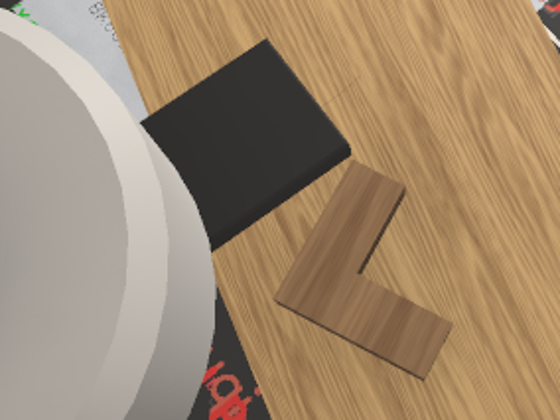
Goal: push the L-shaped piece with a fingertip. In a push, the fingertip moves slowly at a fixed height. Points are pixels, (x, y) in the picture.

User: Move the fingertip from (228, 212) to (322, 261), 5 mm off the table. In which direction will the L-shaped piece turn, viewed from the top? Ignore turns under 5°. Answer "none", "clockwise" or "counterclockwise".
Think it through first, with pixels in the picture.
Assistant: In the picture, it goes mostly right.
The center of mass is at (360, 277).
The push's line passes through the center of mass.
Pushing right, through the center of mass, slides it with almost no turn.
Answer: none
